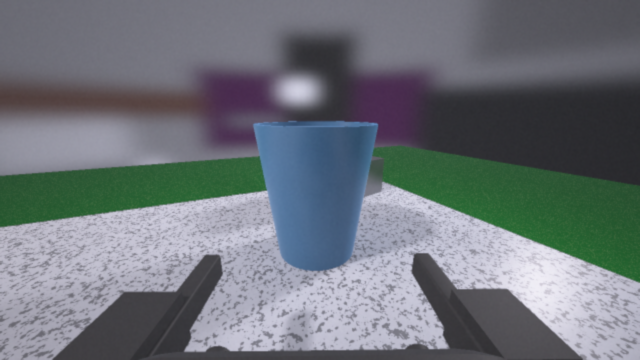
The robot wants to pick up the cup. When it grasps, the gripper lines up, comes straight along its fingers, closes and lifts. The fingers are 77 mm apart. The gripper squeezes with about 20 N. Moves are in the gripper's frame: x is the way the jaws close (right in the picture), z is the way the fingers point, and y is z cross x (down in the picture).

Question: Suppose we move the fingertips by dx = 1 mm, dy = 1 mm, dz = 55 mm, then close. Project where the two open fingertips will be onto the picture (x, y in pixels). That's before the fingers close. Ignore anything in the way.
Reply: [258, 210] and [377, 209]

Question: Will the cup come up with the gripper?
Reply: No

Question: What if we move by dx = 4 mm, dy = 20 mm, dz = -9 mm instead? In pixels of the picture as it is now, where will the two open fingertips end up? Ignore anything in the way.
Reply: [230, 320] and [424, 318]

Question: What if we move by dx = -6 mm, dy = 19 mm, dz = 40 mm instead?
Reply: [243, 248] and [371, 247]

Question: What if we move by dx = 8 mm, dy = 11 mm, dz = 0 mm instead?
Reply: [246, 284] and [427, 282]

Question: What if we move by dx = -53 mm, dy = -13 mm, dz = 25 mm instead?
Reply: [133, 208] and [289, 207]

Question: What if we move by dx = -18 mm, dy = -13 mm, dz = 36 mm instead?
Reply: [213, 200] and [355, 199]

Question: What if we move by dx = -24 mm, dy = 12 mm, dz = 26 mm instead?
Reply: [199, 251] and [344, 250]

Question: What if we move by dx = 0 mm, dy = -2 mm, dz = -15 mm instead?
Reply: [205, 284] and [428, 282]
